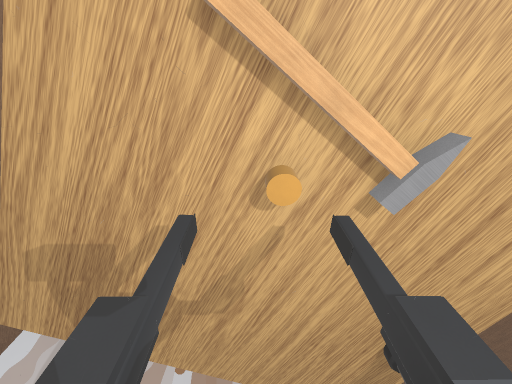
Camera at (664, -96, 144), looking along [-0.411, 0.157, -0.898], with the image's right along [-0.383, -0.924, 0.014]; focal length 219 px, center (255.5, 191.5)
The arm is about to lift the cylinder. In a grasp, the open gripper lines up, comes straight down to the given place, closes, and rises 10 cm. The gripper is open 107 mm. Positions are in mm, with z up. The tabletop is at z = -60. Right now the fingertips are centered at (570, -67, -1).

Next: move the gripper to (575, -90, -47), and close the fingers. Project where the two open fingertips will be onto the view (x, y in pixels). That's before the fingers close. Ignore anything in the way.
(226, 183) and (338, 184)

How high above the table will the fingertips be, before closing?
13 mm

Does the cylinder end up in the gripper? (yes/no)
yes
